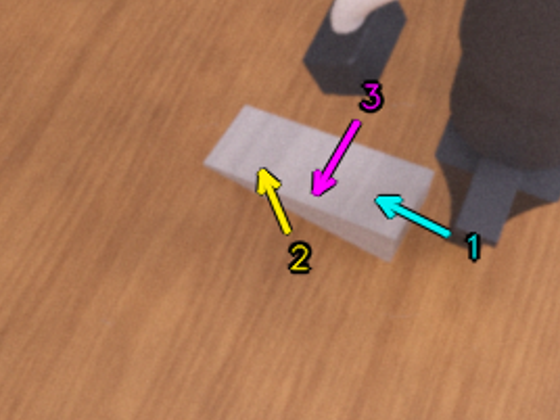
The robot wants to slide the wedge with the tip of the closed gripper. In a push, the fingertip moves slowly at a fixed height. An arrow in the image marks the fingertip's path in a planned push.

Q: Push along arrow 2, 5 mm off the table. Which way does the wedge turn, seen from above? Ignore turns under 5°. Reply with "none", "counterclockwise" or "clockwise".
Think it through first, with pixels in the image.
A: The push goes from (287, 231) to (262, 172).
In the image, it goes mostly up.
The center of mass is at (339, 185).
The push's line passes left of the center of mass.
Pushing up, left of the center of mass, turns it clockwise.
Answer: clockwise
